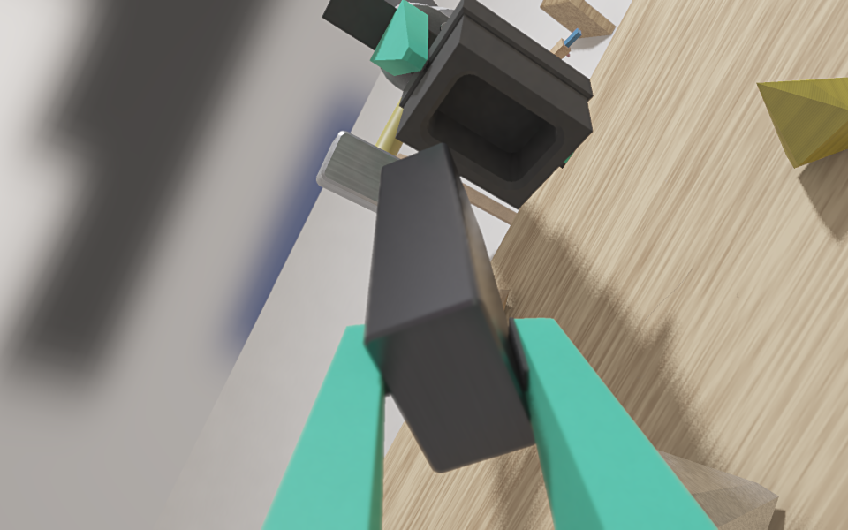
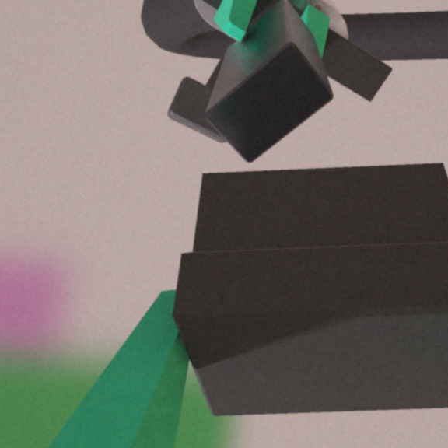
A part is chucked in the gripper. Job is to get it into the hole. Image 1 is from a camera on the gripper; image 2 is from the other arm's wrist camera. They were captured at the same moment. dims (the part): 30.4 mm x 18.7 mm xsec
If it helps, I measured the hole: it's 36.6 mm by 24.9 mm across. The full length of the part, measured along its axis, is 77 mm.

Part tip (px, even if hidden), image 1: [433, 204]
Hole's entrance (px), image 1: [491, 134]
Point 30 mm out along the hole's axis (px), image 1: [488, 191]
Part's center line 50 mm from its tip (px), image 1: [445, 302]
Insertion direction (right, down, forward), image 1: [0.11, -0.68, 0.72]
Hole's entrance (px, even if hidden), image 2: [321, 228]
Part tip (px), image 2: [268, 107]
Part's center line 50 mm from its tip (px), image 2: [269, 60]
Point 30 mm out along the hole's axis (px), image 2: [313, 144]
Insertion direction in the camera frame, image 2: [0.02, 0.76, -0.65]
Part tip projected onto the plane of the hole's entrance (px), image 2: [268, 204]
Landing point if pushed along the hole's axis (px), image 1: [445, 135]

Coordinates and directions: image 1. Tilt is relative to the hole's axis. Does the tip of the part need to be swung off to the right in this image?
Yes.

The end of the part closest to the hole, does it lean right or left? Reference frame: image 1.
It leans left.

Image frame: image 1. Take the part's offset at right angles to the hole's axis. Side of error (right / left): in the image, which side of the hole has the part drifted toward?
Left

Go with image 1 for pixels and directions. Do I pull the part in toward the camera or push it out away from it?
Pull it in toward the camera, 2.1 mm.

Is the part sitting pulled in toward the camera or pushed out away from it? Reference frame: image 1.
Pushed out away from the camera, 2.1 mm.

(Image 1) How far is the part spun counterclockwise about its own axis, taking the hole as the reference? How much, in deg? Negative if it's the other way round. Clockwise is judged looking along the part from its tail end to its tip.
-36

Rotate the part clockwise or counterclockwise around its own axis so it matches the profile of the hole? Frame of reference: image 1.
Counterclockwise

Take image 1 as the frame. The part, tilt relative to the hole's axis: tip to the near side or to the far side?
Far side

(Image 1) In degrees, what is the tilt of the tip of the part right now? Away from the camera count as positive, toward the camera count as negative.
+16°

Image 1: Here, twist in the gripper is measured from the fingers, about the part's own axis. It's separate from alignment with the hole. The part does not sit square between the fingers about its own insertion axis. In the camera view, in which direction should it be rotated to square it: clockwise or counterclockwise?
Clockwise

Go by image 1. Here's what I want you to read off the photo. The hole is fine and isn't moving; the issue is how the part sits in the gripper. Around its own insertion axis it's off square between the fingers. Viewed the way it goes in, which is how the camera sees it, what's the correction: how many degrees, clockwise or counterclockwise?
21 degrees clockwise

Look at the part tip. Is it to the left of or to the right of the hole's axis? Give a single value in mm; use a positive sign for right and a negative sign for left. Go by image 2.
-11.6

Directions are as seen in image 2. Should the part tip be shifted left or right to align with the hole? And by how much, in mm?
Right, 11.6 mm

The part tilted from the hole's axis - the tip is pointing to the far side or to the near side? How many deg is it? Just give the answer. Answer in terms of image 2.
Near side, 17 degrees

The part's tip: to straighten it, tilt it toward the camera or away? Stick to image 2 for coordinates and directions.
Away, by 17°.
